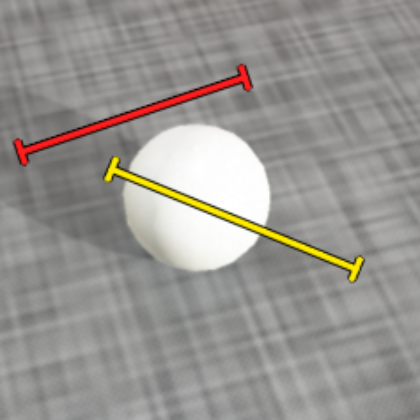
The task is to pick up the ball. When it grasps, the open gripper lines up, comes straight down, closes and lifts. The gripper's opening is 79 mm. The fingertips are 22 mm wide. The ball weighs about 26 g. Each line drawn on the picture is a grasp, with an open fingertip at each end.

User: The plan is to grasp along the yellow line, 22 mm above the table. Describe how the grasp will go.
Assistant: It's held firmly, and lifts cleanly.
